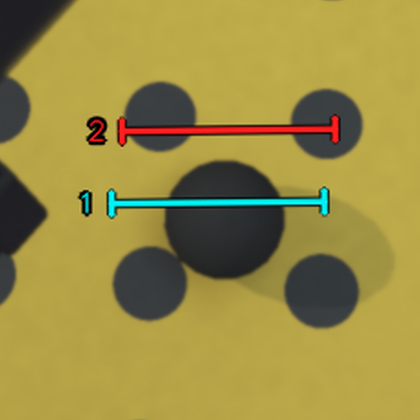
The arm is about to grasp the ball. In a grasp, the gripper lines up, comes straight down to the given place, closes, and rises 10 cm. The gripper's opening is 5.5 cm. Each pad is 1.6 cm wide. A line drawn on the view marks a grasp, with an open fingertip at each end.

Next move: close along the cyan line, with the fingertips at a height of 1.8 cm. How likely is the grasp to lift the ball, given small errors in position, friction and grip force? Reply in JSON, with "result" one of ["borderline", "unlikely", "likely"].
{"result": "likely"}
